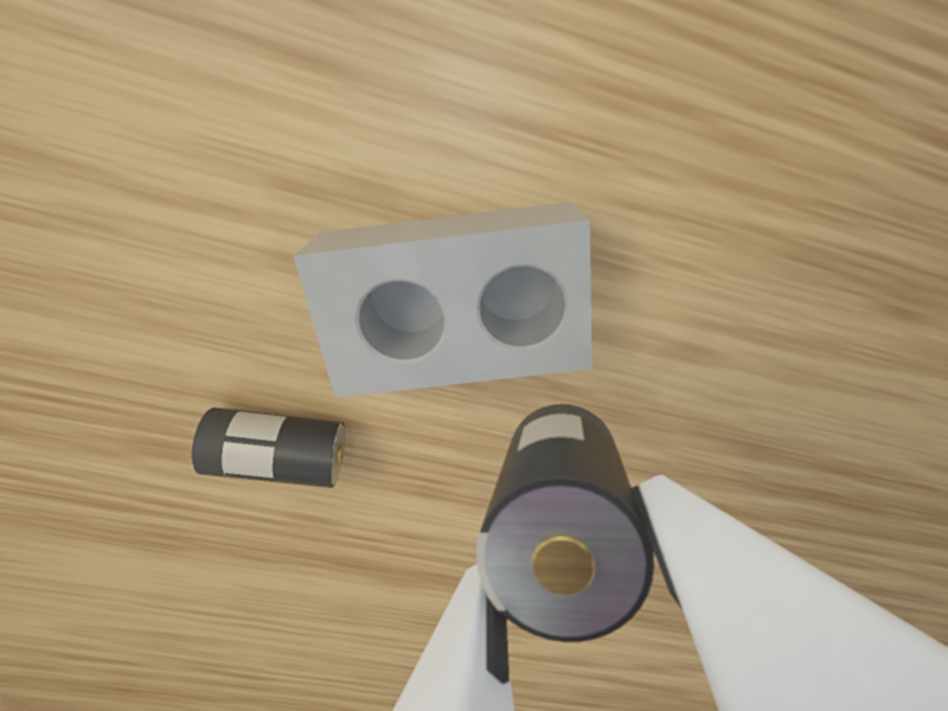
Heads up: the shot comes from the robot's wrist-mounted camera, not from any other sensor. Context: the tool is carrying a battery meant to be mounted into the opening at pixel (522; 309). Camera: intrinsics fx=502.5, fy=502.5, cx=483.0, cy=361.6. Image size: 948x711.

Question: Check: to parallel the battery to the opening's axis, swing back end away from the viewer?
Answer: yes
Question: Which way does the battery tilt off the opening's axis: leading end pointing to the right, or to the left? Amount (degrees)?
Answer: 5° right
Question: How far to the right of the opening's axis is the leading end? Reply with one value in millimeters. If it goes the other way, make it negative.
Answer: 0.6
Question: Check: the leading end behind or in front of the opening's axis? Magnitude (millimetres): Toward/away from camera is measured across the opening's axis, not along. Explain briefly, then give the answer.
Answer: Leading end at (562, 455), opening at (522, 309)
Gap along the axis ≈ 46.9 mm
Pushed straight in, it lands at (538, 365)
Its miss has a component of 58.4 px away from the viewer
Scale that way ≈ 2.84 px/mm
Offset = 58.4 / 2.84 = 20.6 mm
Answer: 20.6 mm behind
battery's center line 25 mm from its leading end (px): (562, 495)
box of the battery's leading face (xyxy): [509, 403, 616, 505]
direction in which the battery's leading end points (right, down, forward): [0.15, -0.13, 0.98]
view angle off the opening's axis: 22°
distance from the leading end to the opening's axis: 20.6 mm
